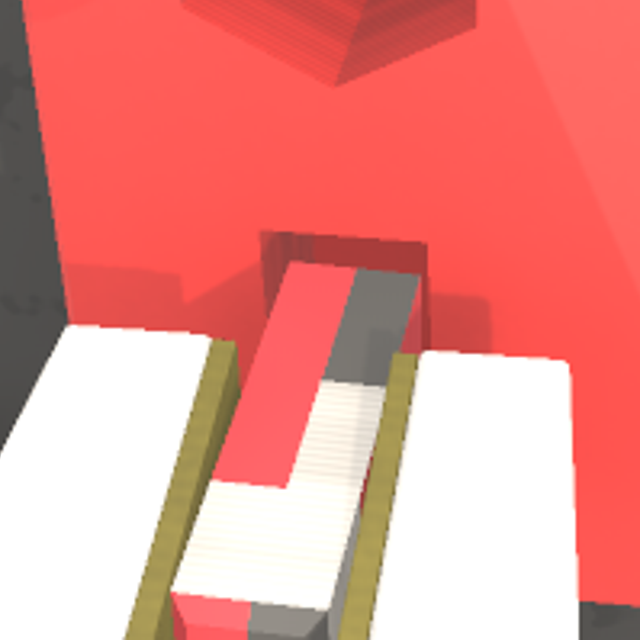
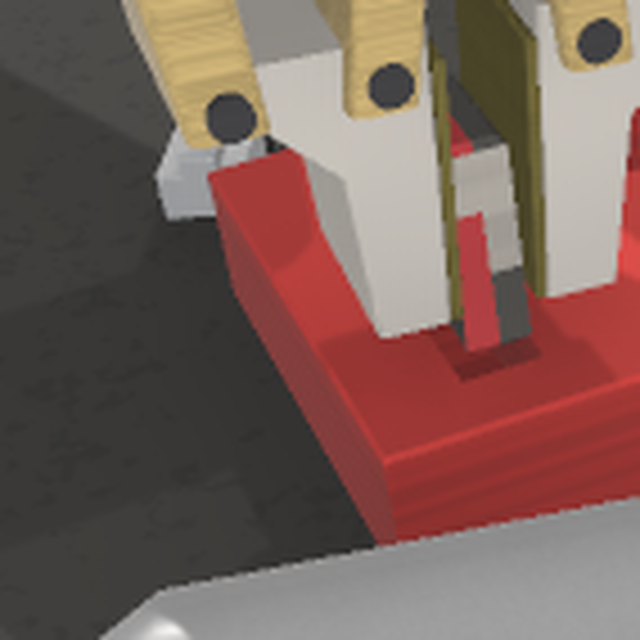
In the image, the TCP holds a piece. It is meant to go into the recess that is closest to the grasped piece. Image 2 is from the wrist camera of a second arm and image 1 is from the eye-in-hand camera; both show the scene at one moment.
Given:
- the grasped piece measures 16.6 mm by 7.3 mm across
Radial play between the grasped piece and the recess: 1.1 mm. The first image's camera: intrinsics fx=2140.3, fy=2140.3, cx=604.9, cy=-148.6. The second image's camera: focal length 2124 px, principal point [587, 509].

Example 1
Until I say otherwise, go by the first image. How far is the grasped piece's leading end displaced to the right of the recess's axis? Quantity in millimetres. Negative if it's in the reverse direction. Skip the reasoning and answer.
1
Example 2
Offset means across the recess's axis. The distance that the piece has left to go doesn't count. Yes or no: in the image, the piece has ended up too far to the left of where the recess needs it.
No
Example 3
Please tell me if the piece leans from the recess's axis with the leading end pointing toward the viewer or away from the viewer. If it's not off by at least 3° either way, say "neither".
neither
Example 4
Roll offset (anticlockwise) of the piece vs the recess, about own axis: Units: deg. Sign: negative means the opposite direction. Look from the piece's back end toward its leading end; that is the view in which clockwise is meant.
-2
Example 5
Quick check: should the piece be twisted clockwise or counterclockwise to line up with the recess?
counterclockwise
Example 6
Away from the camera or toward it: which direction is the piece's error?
Toward the camera.
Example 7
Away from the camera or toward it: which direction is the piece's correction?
Away from the camera.
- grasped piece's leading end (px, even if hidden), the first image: [360, 371]
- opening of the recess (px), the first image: [350, 364]
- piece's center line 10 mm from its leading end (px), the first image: [321, 502]
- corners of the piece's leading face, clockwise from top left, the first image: [310, 265], [407, 275], [408, 471], [316, 461]
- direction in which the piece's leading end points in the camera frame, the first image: [0.11, -0.48, 0.87]
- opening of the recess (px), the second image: [472, 326]
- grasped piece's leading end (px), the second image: [475, 312]
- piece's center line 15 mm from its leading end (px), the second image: [458, 193]
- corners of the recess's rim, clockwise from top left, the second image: [403, 297], [481, 273], [544, 356], [462, 382]
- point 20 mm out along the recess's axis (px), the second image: [448, 167]
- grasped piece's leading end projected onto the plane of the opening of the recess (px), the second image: [477, 321]
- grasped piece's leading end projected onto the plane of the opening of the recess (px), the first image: [364, 356]
